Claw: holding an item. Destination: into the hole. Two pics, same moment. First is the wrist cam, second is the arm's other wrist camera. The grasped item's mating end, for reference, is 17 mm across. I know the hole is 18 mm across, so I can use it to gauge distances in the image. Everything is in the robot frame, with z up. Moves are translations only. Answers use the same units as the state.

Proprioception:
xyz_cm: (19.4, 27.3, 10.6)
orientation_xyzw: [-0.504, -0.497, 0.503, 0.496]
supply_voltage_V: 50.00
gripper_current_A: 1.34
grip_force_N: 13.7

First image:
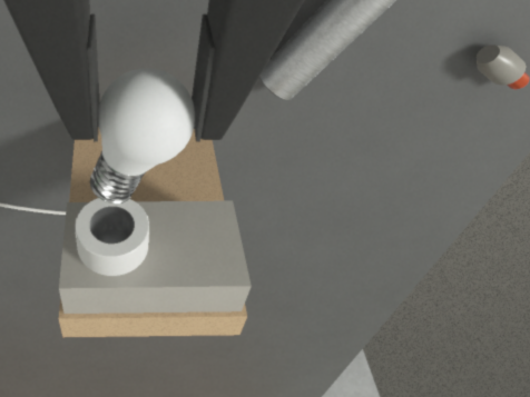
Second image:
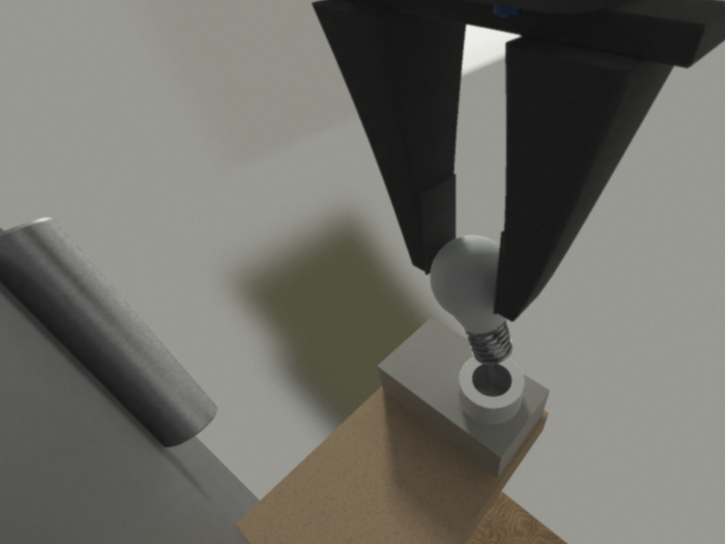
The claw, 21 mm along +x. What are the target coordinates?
(21.5, 27.3, 10.6)
